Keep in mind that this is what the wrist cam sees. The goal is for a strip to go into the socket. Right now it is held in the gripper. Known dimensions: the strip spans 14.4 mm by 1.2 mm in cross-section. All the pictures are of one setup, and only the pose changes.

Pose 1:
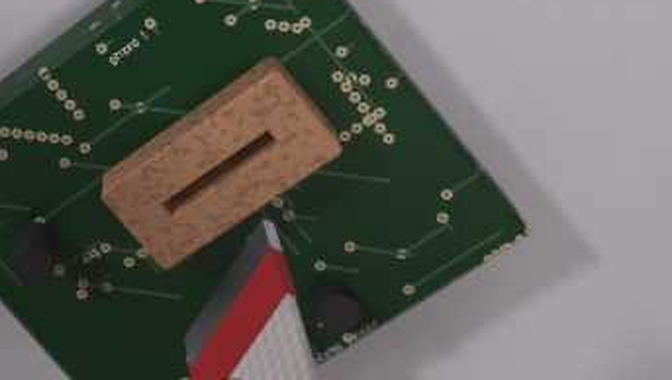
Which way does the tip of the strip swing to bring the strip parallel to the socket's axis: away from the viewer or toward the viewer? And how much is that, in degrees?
6.2° away

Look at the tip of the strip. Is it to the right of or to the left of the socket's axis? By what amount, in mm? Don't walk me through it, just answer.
0.5 mm left

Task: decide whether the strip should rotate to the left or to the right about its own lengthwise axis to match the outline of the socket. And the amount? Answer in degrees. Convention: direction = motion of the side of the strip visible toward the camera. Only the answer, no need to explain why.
23.6° right
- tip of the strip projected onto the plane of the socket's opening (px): (212, 154)
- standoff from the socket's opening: 26.1 mm

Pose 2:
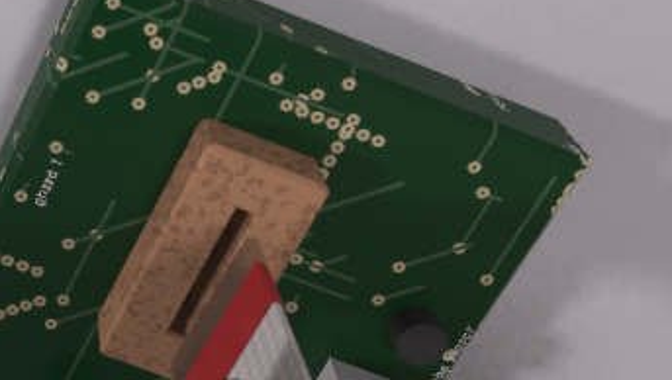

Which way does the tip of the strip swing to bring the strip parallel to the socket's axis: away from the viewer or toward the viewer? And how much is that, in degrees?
5.2° toward

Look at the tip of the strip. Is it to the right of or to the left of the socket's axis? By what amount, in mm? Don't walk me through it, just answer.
0.3 mm left

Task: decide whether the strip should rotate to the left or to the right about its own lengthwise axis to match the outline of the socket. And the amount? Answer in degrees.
4.2° left
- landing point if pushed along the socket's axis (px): (208, 274)
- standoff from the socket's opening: 4.1 mm

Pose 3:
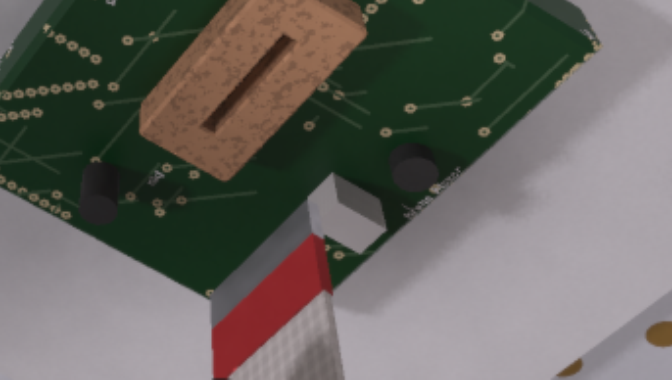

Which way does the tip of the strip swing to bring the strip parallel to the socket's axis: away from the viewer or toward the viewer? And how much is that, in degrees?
0.3° away

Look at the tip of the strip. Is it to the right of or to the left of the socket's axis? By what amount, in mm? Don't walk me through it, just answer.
0.1 mm left

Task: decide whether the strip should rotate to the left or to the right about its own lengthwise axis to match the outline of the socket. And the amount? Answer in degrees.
0.0°
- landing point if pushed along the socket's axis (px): (247, 84)
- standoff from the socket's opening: 24.8 mm

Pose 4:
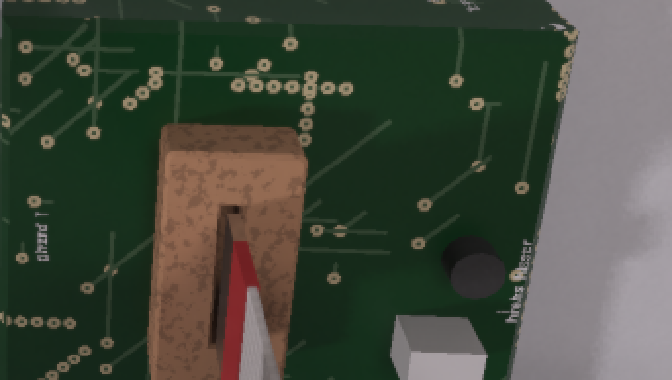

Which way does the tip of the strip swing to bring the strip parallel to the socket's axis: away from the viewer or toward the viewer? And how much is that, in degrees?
0.0°

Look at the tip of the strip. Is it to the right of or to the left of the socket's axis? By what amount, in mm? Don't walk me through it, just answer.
0.0 mm

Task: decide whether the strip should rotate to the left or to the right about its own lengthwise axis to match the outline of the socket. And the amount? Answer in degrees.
0.0°
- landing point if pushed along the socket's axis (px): (226, 278)
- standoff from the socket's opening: 0.5 mm

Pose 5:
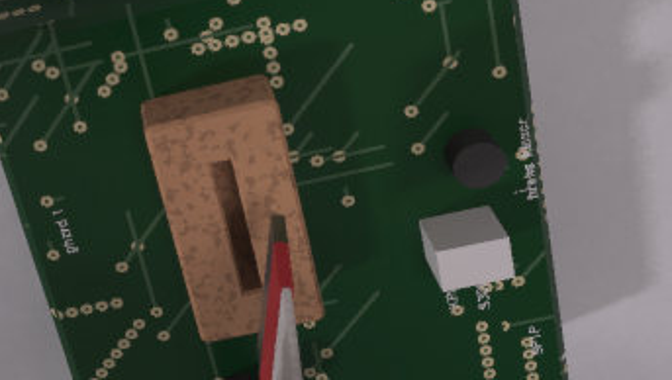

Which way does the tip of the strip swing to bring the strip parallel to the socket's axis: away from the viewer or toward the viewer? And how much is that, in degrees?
3.5° toward

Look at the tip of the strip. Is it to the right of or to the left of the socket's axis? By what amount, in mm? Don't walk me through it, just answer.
1.5 mm right

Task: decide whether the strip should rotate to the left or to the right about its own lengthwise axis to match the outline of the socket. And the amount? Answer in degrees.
16.3° left
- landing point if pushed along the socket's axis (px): (258, 240)
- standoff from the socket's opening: 5.9 mm

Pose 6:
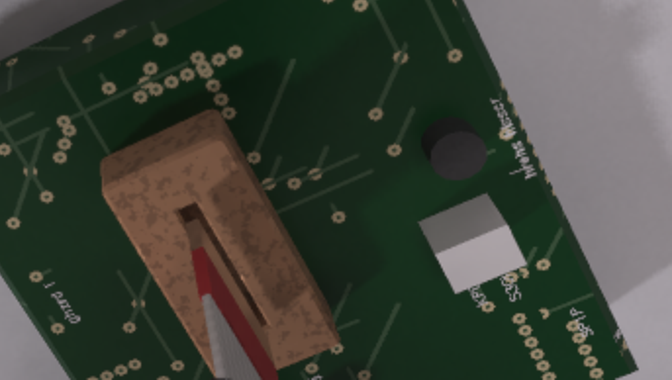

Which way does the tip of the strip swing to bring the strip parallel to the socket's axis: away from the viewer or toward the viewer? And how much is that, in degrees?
0.1° away

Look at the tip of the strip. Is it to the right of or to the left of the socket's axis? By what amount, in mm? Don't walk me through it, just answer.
0.1 mm right

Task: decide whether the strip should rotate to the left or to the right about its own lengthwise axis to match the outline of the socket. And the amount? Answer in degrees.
0.0°
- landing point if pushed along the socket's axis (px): (224, 268)
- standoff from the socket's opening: 1.8 mm

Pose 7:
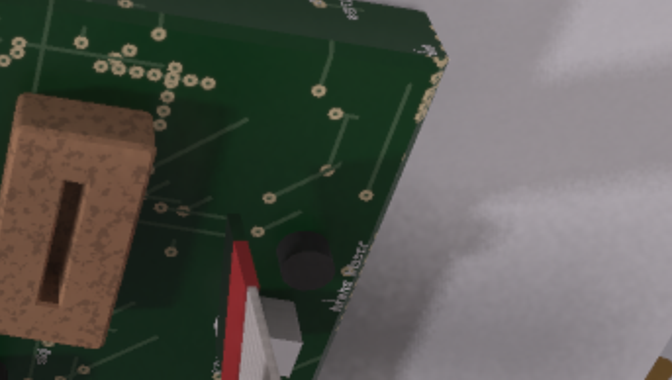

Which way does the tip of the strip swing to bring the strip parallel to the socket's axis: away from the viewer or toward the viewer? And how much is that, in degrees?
8.8° toward

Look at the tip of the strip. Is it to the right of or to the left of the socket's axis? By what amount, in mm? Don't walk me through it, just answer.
14.8 mm right

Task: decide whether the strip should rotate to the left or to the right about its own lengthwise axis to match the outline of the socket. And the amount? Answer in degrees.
8.2° right
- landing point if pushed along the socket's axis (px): (225, 271)
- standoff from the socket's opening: 1.3 mm

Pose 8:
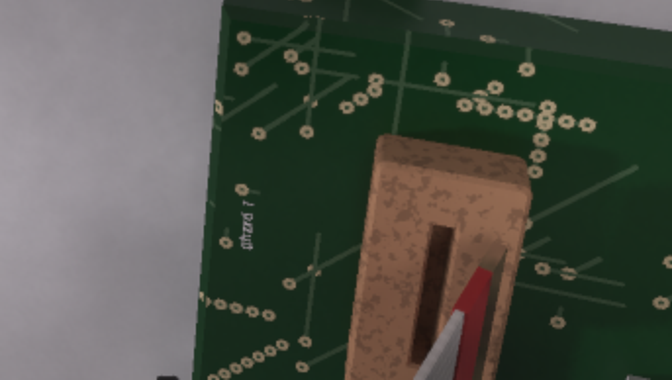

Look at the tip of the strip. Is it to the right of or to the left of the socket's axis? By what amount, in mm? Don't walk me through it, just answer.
4.4 mm right

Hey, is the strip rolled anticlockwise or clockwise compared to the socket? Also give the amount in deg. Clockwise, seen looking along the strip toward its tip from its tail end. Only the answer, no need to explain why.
0.0°
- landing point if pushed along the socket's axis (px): (486, 299)
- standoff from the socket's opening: 1.7 mm
